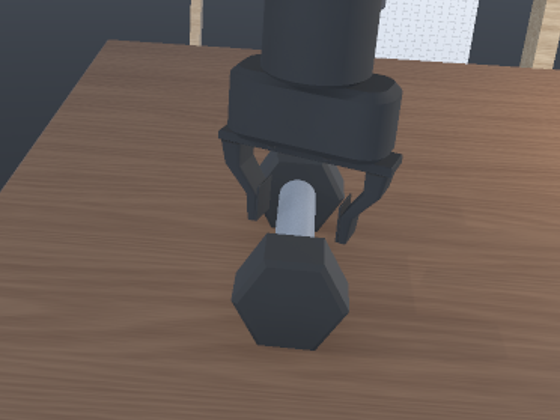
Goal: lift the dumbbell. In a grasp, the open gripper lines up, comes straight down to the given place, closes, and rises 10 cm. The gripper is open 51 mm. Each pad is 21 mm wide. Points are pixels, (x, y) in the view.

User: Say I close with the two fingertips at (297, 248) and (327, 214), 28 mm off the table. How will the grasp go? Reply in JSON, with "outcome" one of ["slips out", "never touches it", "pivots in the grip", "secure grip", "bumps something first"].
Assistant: {"outcome": "bumps something first"}
